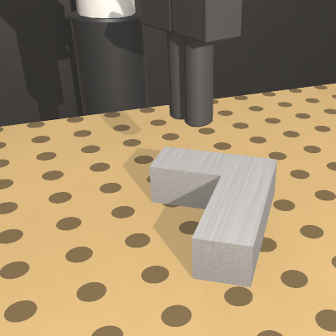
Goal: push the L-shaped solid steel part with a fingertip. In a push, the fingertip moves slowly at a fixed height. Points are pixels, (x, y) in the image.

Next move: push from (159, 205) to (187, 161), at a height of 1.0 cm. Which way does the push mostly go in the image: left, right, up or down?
up

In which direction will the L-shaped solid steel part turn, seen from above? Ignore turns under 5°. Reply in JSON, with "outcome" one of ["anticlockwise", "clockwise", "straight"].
{"outcome": "clockwise"}
